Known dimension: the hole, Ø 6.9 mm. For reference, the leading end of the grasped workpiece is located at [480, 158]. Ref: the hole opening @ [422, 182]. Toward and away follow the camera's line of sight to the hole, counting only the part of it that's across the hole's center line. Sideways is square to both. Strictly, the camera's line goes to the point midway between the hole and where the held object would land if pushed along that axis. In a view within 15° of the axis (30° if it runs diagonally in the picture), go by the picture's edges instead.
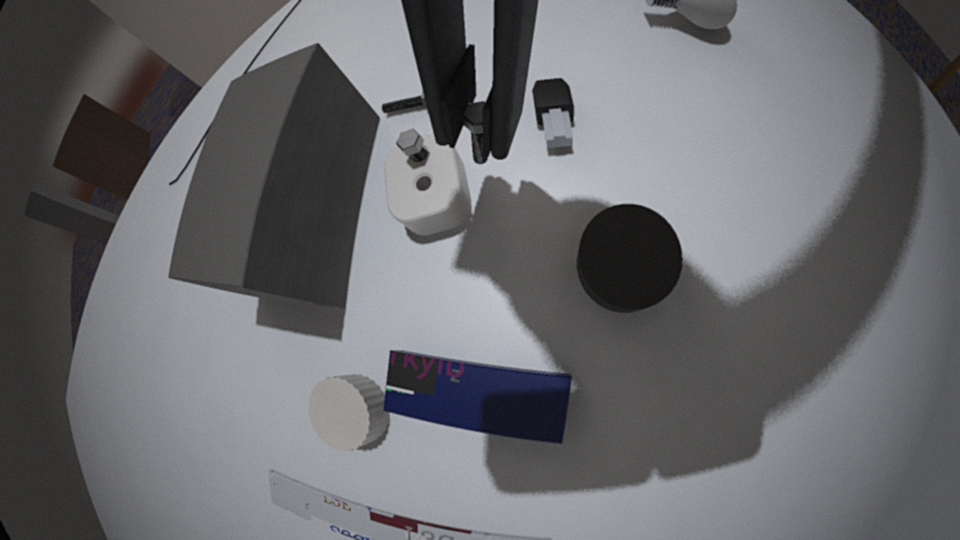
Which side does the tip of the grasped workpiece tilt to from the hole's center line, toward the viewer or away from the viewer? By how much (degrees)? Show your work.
Tip at [480, 158]
20 mm back along its center line: [479, 128]
If it were straight, that would be at [467, 129]
The difference has a component of 5.2 px toward the viewer
At about 2.39 px/mm, that's 5.2 / 2.39 = 2.2 mm
Its top leans asin(2.2 / 20) = 6° that way, so its tip points away from the viewer
So: 6° away

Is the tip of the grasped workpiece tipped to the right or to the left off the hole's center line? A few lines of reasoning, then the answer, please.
Tip at [480, 158]
20 mm back along its center line: [479, 128]
If it were straight, that would be at [467, 129]
The difference has a component of 10.3 px to the right
At about 3.0 px/mm, that's 10.3 / 3.0 = 3.4 mm
Its top leans asin(3.4 / 20) = 10° that way, so its tip points to the left
So: Left

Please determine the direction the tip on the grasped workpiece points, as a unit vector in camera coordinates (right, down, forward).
[0.00, 0.21, 0.98]

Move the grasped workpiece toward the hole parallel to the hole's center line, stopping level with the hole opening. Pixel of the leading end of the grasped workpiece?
[482, 163]

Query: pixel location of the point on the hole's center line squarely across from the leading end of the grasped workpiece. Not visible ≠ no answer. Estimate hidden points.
[418, 178]
